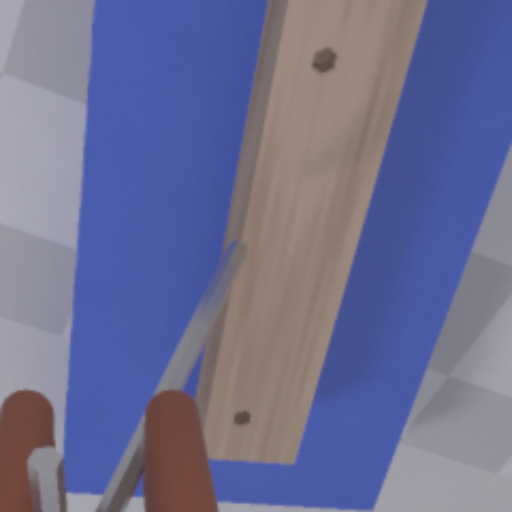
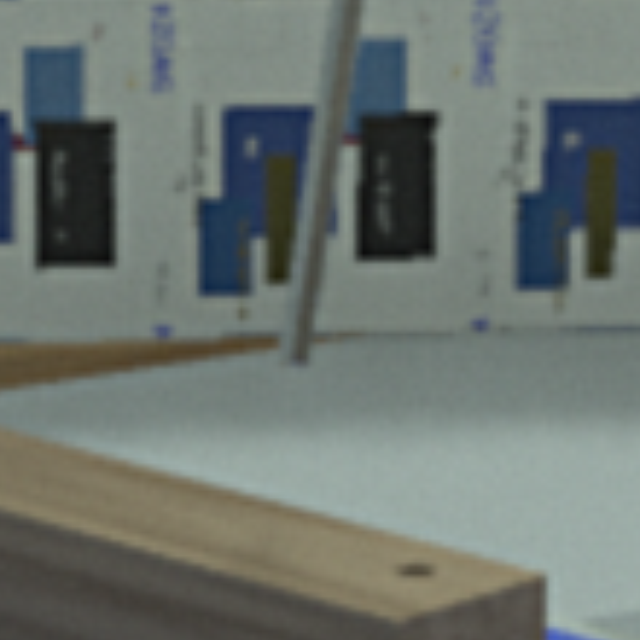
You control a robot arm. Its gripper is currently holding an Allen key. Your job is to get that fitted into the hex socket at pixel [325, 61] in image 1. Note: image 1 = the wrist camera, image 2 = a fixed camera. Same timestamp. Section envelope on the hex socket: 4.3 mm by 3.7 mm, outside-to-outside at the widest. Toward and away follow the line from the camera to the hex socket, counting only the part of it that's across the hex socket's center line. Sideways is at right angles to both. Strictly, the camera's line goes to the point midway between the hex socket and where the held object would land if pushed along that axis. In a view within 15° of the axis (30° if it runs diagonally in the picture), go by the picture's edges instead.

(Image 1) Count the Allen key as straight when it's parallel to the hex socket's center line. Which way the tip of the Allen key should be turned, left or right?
It should be turned to the left.

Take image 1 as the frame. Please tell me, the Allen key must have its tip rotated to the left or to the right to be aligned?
To the left.

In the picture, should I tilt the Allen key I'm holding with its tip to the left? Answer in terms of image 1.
Yes

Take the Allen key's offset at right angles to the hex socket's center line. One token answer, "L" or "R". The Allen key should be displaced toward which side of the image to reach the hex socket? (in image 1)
R

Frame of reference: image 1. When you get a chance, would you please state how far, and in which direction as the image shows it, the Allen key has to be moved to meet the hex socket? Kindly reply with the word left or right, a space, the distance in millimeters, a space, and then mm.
right 23.7 mm

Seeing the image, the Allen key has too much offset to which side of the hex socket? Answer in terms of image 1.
The left

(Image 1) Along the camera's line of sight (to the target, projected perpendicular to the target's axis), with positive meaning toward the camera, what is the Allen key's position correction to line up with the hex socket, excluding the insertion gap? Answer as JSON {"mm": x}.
{"mm": 20.5}
